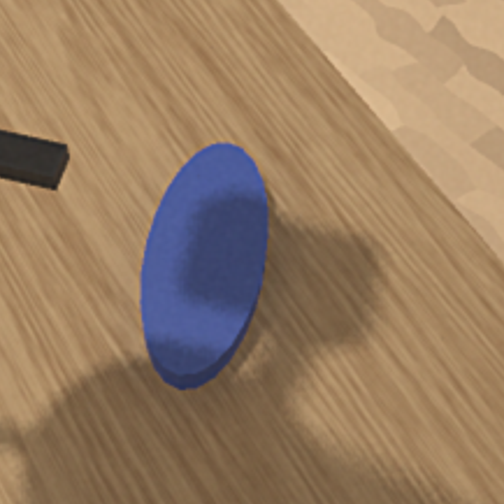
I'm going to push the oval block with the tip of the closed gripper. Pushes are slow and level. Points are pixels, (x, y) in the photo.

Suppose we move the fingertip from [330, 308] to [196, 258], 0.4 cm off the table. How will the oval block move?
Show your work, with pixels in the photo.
In the photo, it goes mostly left.
The center of mass is at [205, 260].
The push's line passes through the center of mass.
Pushing left, through the center of mass, slides it with almost no turn.
Answer: It slides along with almost no turn.
